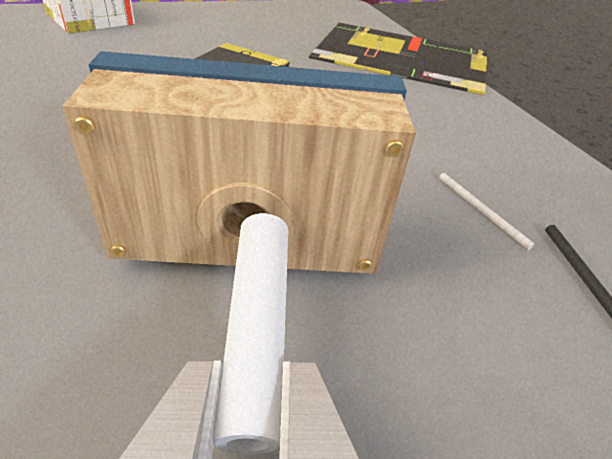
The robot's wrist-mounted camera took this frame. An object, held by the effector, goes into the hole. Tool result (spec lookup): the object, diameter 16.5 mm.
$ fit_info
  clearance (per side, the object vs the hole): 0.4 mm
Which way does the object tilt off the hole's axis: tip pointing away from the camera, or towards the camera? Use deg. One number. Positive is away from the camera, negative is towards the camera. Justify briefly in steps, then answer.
If it were straight, the object would be seen about 42° from end-on
It's seen about 48° from end-on
Its back end leans 48 - 42 = 6° away from the camera, so its tip points towards the camera
Final answer: -6

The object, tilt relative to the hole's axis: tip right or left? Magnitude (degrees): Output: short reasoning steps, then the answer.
Tip at [264, 230]
50 mm back along its center line: [253, 364]
If it were straight, that would be at [252, 354]
The difference has a component of 2.7 px right
At about 3.68 px/mm, that's 2.7 / 3.68 = 0.7 mm
Its back end leans asin(0.7 / 50) = 1° that way, so its tip points left
Final answer: 1° left

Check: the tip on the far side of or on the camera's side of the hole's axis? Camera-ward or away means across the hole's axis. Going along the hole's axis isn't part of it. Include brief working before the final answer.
Tip at [264, 230], hole at [245, 224]
Gap along the axis ≈ 4.1 mm
Pushed straight in, it lands at [265, 222]
Its miss has a component of 4.1 px towards the camera
Scale that way ≈ 2.09 px/mm
Offset = 4.1 / 2.09 = 2.0 mm
Final answer: Camera's side
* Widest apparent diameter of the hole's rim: 48 px
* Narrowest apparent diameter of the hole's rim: 36 px
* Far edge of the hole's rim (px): [243, 241]
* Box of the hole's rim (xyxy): [221, 205, 269, 241]
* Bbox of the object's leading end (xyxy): [241, 213, 287, 245]
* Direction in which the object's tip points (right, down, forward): [0.00, -0.74, 0.67]
